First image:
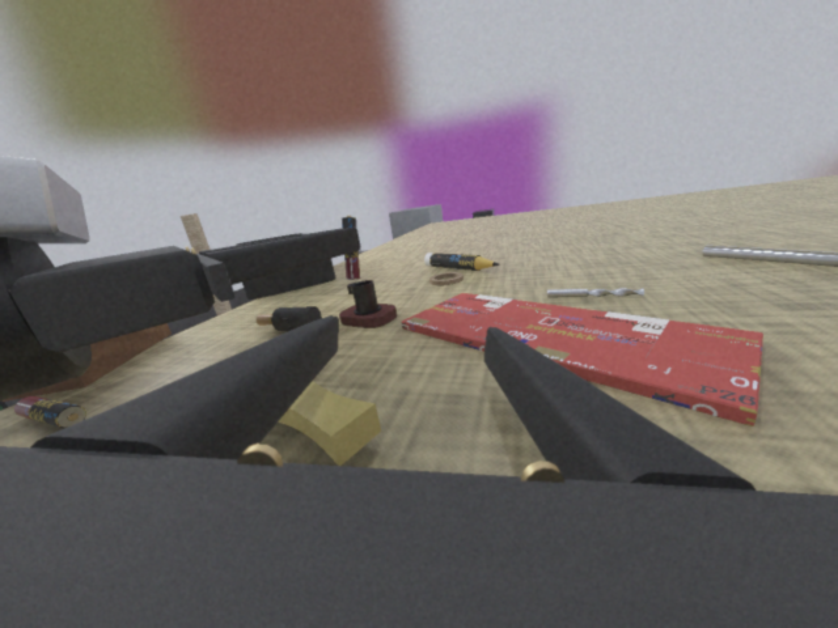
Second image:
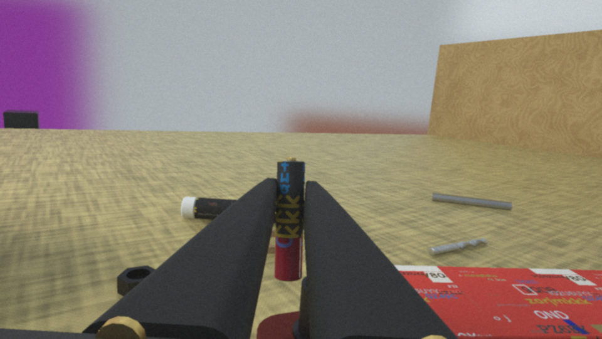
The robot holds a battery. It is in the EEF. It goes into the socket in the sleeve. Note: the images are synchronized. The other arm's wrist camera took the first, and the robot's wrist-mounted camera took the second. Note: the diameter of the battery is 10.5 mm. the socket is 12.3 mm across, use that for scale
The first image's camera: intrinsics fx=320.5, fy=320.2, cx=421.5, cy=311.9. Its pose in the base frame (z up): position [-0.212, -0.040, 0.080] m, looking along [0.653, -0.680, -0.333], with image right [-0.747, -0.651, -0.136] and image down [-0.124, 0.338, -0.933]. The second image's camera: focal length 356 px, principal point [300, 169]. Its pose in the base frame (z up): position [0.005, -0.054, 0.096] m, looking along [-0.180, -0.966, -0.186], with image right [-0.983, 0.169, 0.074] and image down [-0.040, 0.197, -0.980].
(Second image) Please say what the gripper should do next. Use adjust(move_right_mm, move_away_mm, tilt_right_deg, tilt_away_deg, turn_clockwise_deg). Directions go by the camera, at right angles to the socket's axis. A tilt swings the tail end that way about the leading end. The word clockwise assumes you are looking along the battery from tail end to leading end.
adjust(13.3, 0.5, 3, -10, 0)
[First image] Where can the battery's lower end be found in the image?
[353, 279]
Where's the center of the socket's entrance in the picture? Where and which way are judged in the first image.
[362, 283]
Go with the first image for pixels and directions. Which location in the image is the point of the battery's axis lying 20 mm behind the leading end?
[351, 251]
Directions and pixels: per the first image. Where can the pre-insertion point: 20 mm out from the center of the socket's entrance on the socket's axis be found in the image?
[356, 255]
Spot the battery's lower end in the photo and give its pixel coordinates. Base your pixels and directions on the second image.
[288, 277]
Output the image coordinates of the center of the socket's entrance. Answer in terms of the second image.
[322, 283]
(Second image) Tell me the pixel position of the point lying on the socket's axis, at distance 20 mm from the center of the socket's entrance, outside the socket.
[327, 233]
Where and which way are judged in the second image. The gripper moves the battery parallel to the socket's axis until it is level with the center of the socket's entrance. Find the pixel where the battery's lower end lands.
[287, 281]
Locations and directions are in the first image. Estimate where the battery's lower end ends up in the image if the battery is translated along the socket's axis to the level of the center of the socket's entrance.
[353, 281]
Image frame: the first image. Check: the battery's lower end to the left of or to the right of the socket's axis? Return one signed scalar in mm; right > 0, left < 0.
-6
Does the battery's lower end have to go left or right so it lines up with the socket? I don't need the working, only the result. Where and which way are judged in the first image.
Right
